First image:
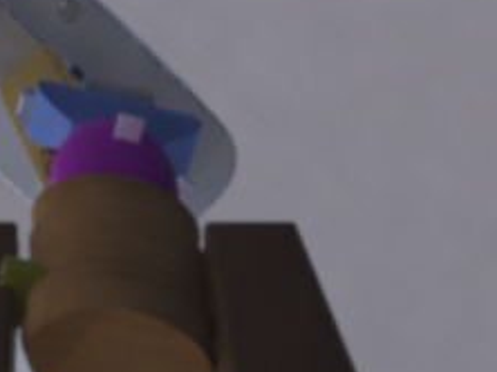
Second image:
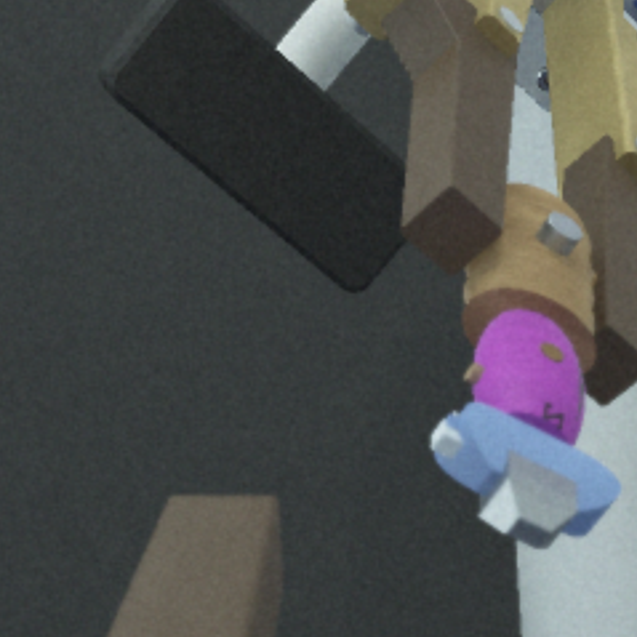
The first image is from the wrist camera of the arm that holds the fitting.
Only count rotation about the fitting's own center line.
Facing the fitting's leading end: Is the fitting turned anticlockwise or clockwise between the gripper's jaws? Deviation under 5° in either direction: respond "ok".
anticlockwise
